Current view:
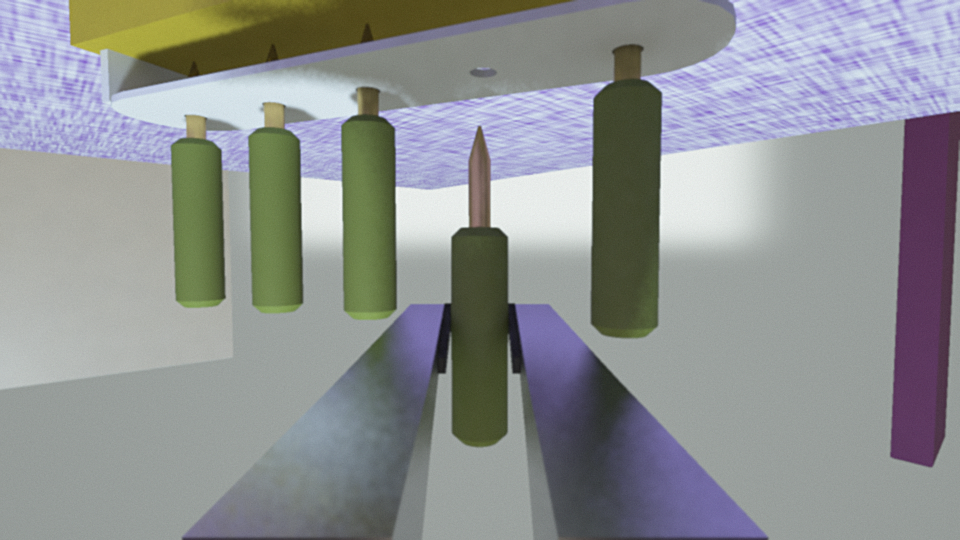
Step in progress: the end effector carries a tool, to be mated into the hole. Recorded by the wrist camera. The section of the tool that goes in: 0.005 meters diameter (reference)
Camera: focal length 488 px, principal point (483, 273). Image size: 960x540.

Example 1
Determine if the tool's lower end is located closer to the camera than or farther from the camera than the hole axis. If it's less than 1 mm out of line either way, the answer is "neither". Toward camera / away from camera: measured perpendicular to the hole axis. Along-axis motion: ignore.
Farther
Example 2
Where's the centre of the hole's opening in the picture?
(483, 72)
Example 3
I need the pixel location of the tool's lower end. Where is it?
(479, 125)
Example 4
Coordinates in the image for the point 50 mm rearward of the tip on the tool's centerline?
(479, 356)
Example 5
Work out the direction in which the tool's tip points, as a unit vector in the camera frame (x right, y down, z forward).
[0.00, -1.00, -0.05]
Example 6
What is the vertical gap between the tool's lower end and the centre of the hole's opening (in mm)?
10.6 mm
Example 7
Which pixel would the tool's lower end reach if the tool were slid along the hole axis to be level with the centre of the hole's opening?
(479, 75)
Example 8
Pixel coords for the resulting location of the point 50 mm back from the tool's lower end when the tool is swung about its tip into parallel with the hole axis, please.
(479, 356)
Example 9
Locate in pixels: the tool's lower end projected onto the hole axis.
(483, 123)
